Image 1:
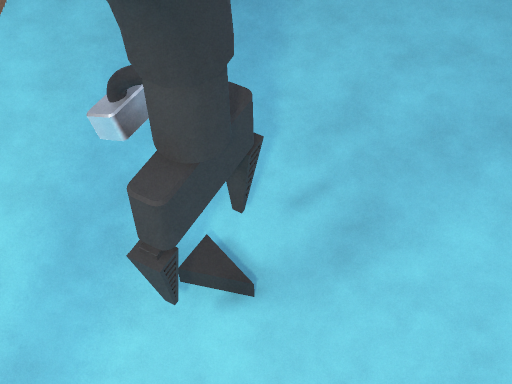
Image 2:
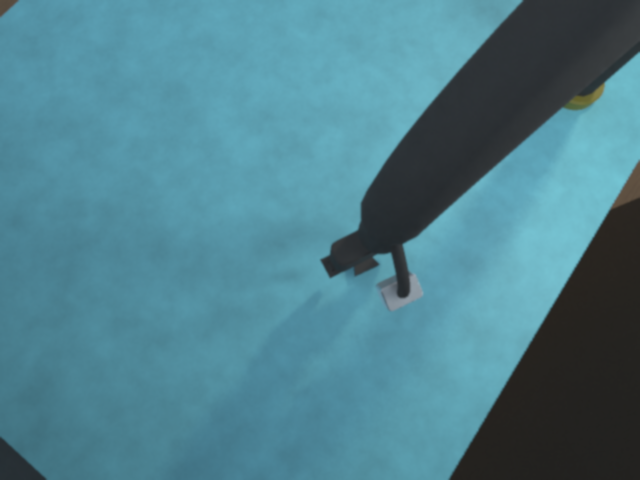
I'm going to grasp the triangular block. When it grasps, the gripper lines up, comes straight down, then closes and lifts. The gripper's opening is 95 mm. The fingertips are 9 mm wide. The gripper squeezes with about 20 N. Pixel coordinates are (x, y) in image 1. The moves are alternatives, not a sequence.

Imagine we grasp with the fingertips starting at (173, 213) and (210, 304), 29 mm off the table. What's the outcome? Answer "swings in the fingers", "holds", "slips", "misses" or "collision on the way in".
misses

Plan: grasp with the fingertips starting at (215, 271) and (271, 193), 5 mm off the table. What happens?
A finger hits the triangular block on the way in.

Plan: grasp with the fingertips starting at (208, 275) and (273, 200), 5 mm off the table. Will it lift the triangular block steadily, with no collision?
No
